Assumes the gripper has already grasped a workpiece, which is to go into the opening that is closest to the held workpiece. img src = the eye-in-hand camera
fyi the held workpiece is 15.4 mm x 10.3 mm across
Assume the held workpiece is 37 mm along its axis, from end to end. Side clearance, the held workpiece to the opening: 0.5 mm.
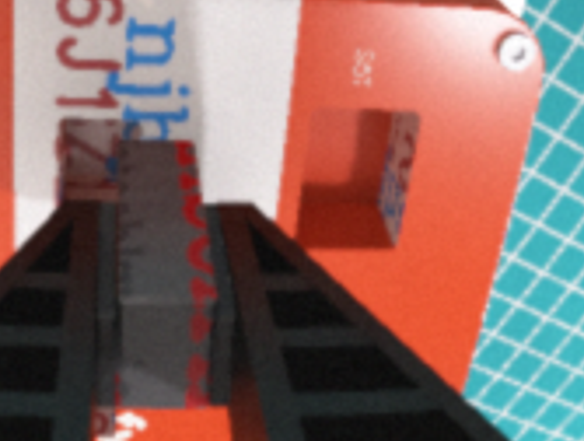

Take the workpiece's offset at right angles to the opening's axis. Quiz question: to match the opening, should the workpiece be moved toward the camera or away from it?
Toward it

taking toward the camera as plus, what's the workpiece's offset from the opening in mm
-1.3 mm

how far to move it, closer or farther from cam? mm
closer, 1.3 mm

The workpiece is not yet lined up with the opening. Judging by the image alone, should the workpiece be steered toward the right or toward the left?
Toward the left
